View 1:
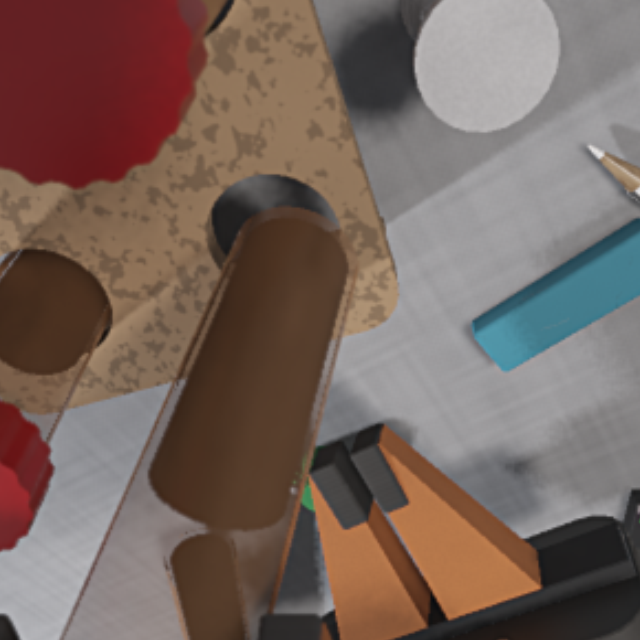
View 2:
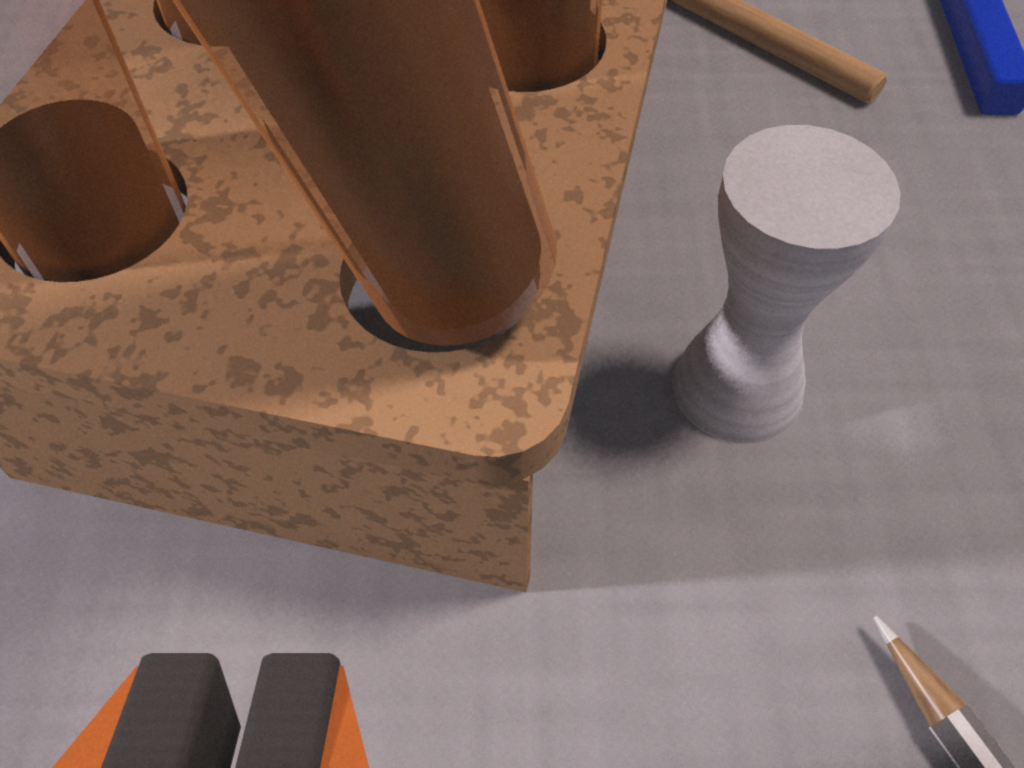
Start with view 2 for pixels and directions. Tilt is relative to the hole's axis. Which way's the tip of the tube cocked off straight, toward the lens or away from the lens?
Away

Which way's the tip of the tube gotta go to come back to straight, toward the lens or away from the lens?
Toward

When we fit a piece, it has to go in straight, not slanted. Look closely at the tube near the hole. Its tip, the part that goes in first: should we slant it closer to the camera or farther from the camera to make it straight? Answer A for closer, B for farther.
A

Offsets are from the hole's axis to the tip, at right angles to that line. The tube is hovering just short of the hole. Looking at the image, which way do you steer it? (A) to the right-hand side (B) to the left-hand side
B

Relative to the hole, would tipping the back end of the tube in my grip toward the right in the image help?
Yes

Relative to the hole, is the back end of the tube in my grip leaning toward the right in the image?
No

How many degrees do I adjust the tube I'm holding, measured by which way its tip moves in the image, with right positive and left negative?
-14°

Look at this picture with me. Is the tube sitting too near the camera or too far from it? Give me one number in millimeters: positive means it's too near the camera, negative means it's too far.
+4 mm

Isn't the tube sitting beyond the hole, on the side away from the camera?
No
